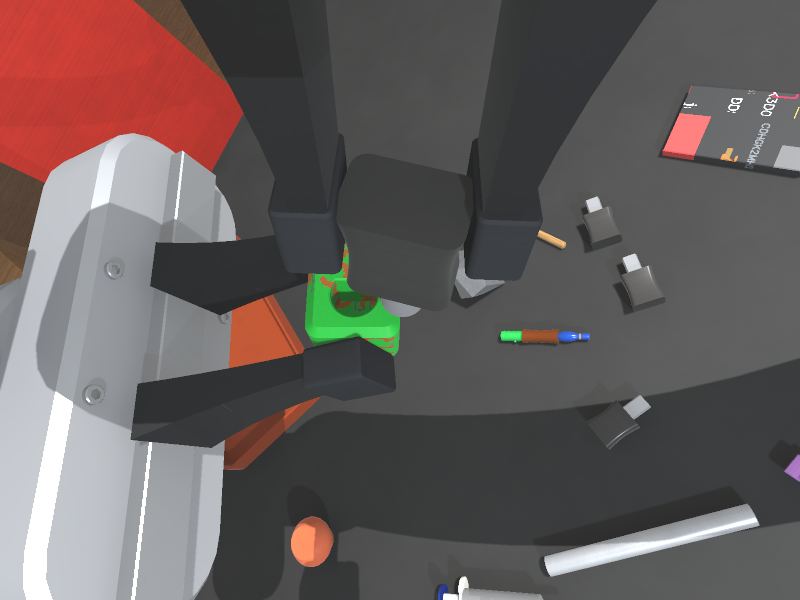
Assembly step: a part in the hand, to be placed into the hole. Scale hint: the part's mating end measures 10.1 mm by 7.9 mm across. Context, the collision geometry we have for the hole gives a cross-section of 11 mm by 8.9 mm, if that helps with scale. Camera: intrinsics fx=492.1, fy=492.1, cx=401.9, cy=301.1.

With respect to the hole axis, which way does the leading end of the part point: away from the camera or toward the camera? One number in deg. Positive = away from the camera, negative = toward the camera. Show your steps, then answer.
If it were straight, the part would be seen about 22° from end-on
It's seen about 24° from end-on
Its tail end leans 24 - 22 = 2° away from the camera, so its leading end points toward the camera
Answer: -2
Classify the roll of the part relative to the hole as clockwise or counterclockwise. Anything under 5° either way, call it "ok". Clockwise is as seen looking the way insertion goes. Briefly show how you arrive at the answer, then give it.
Across its leading end, its midline runs from [382, 292] to [422, 302]
Matched to the hole, that would run from [381, 297] to [423, 297]
So it's rolled about 16° clockwise
Answer: clockwise
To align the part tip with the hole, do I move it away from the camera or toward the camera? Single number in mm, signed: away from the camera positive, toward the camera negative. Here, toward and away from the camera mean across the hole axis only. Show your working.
Leading end at [402, 297], hole at [354, 293]
Gap along the axis ≈ 0.8 mm
Pushed straight in, it lands at [402, 298]
Its miss has a component of 8.7 px toward the camera
Scale that way ≈ 4.07 px/mm
Offset = 8.7 / 4.07 = 2.1 mm
Answer: 2.1
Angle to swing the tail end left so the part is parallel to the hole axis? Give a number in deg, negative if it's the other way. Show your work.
Leading end at [402, 297]
30 mm back along its center line: [405, 226]
If it were straight, that would be at [406, 231]
The difference has a component of 0.4 px left
At about 5.87 px/mm, that's 0.4 / 5.87 = 0.1 mm
Its tail end leans asin(0.1 / 30) = 0° that way
Answer: 0
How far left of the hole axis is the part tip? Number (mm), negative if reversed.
-10.9
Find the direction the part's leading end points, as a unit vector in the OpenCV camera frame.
[-0.01, 0.40, 0.92]
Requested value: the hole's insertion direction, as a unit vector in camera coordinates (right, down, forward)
[-0.02, 0.36, 0.93]
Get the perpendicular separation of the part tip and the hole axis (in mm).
11.1 mm
